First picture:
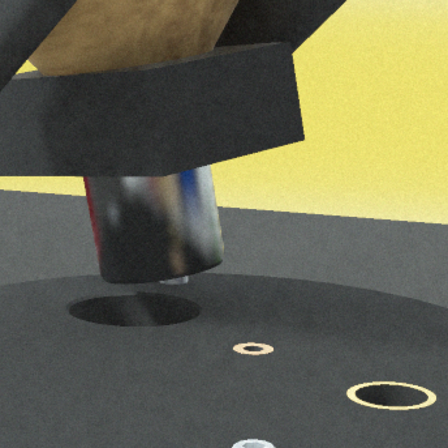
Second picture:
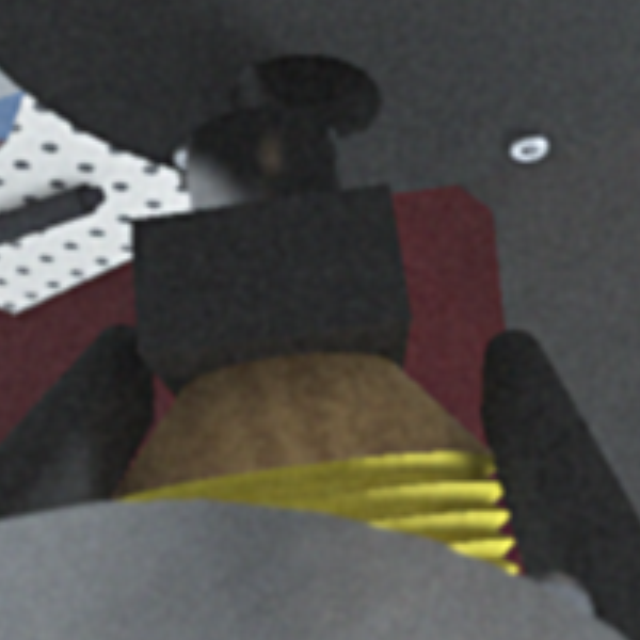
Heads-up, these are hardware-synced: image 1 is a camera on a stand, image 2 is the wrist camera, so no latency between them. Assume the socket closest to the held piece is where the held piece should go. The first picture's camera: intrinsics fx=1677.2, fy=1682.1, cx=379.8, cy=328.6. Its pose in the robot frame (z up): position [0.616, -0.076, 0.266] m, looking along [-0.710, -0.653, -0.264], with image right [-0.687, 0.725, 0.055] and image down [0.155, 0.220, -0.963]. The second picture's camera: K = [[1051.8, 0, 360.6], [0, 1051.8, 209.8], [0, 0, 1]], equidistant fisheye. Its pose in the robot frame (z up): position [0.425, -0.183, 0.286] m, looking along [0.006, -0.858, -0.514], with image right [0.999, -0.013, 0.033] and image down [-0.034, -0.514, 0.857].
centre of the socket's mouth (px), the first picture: (134, 308)
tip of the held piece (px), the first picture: (163, 269)
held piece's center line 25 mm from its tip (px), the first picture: (142, 143)
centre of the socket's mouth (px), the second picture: (304, 103)
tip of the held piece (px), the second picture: (259, 139)
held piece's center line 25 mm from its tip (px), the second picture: (276, 284)
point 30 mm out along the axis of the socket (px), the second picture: (305, 263)
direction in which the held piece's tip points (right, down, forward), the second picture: [-0.14, -0.92, 0.37]
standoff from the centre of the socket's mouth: 7 mm
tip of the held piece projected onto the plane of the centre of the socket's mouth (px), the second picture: (260, 106)
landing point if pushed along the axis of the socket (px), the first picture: (163, 302)

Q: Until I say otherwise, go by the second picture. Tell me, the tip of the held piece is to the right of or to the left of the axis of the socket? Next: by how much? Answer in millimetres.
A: 7 mm left

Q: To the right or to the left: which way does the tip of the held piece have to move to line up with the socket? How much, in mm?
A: 7 mm right

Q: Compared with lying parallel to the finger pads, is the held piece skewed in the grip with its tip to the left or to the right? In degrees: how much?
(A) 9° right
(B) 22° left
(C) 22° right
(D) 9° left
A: D

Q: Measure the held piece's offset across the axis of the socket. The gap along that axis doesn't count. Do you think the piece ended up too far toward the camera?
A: No

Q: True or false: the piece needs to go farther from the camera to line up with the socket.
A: False

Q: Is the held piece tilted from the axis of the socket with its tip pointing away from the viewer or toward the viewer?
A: toward

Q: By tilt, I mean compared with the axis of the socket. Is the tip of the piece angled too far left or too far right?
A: Too far left

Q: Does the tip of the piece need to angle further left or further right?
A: Further right

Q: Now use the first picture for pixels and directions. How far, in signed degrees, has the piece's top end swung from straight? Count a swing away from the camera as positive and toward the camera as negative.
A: +3°

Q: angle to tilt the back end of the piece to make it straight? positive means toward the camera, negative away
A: +3°

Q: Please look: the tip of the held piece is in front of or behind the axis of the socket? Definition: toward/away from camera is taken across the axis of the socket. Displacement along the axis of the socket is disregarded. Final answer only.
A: behind

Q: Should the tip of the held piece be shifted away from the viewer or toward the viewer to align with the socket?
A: toward
